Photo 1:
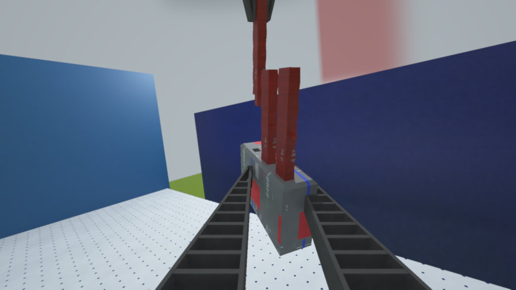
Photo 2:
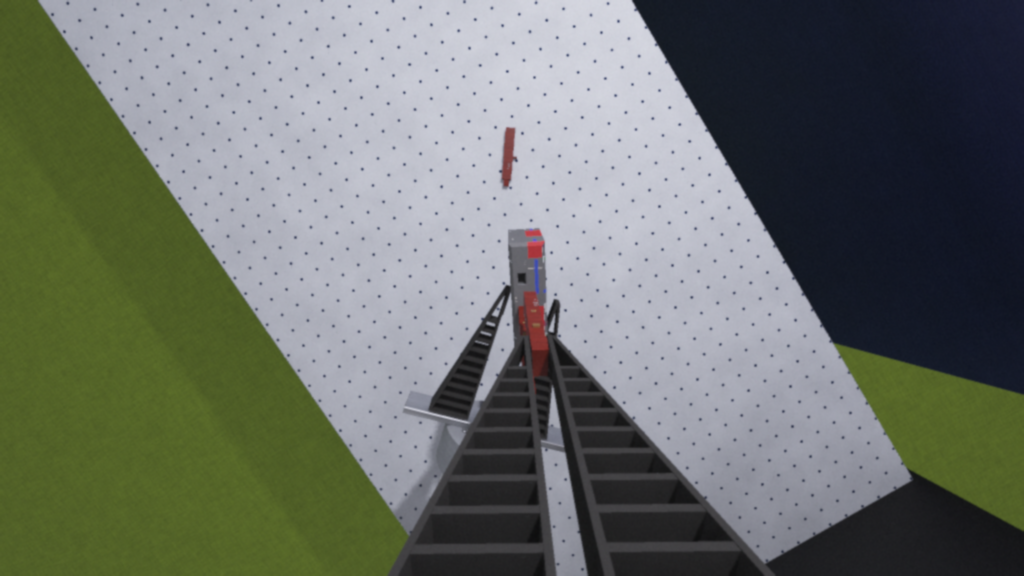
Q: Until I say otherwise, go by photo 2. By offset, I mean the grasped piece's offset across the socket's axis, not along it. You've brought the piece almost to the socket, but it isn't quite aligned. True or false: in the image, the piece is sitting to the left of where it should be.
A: False
